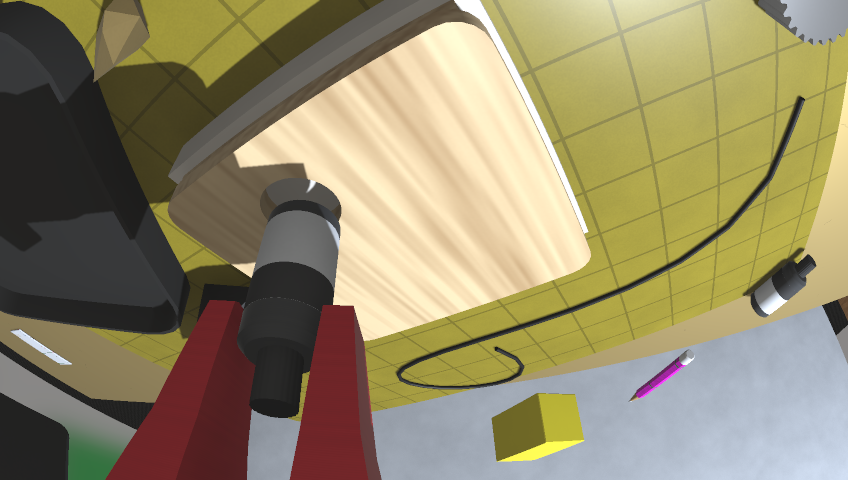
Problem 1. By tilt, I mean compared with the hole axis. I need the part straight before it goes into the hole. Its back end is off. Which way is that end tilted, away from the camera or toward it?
Toward the camera.
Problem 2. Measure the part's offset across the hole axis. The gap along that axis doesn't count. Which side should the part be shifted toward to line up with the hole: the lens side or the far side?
the lens side
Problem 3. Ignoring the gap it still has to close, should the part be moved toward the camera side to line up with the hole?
Yes
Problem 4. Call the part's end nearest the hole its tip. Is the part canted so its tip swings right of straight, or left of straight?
Right
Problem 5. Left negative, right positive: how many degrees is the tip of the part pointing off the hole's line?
2°
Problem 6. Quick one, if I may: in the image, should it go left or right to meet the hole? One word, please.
left
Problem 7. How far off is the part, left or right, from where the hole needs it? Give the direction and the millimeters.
2.0 mm right
